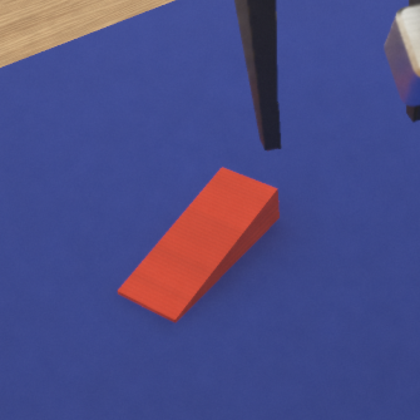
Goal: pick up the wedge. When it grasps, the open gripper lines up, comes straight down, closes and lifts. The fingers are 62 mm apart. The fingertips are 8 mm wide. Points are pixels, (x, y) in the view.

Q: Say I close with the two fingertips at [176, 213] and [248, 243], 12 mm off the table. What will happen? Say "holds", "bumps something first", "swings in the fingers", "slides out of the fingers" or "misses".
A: holds
